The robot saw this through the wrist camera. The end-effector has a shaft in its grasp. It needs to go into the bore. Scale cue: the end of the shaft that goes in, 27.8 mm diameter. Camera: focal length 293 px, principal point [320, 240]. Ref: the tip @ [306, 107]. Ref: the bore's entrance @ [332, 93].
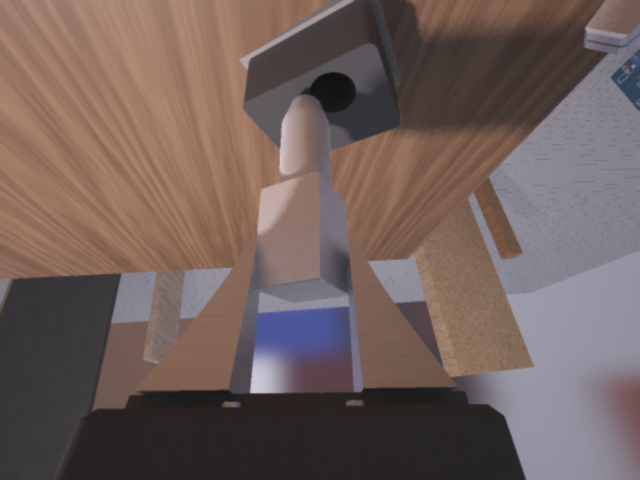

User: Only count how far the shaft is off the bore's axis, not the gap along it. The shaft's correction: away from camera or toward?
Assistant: Toward the camera.
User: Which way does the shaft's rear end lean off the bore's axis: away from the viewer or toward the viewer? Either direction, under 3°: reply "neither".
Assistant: neither
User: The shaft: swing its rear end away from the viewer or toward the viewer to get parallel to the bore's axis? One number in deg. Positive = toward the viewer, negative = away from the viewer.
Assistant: 0
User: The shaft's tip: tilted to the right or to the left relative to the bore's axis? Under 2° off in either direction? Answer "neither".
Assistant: neither
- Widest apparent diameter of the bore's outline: 47 px
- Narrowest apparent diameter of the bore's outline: 40 px
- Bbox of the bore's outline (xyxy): [309, 72, 356, 112]
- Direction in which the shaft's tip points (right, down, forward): [-0.01, -0.91, 0.41]
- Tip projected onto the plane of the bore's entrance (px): [306, 96]
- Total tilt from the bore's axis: 0°
